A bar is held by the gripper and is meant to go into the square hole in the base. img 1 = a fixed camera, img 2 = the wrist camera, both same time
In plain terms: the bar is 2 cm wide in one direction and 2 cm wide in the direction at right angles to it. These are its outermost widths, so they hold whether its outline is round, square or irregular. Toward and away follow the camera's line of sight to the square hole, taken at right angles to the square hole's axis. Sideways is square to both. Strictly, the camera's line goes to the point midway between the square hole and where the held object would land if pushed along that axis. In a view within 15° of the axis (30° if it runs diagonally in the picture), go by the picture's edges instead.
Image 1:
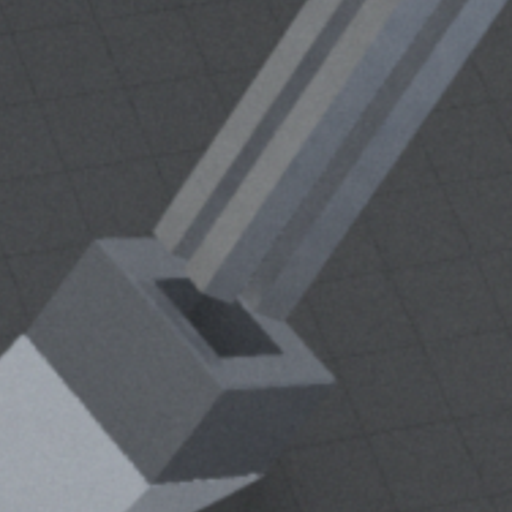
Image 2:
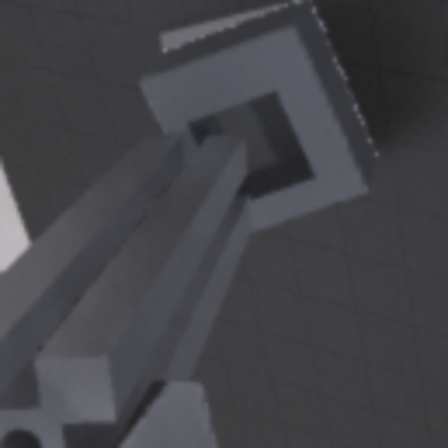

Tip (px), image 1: (218, 277)
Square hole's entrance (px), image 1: (218, 316)
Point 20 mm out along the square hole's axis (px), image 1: (281, 235)
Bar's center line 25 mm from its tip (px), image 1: (295, 162)
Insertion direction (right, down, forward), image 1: [-0.52, 0.70, 0.50]
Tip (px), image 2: (199, 184)
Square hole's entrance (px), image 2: (252, 150)
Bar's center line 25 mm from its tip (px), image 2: (178, 215)
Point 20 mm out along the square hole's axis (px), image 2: (235, 184)
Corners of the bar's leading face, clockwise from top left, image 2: (144, 137), (244, 135), (251, 230), (154, 232)
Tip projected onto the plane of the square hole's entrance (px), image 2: (208, 167)
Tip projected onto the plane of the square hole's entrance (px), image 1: (186, 319)
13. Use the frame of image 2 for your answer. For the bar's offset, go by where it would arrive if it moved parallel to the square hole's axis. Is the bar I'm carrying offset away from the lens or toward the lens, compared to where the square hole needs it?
It's offset away from the lens.
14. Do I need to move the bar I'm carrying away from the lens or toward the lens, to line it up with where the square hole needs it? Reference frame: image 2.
I need to move it toward the lens.
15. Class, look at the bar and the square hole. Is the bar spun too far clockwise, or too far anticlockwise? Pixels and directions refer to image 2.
clockwise
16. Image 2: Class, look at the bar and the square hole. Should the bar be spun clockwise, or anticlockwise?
anticlockwise
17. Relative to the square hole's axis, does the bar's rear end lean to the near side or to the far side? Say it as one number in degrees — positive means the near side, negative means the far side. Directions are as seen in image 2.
9
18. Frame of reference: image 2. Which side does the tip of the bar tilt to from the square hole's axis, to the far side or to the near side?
Far side
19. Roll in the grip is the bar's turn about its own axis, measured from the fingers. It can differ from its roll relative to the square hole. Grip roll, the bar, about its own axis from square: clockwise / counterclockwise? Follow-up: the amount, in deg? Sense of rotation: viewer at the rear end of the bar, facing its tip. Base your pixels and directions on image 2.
0 degrees
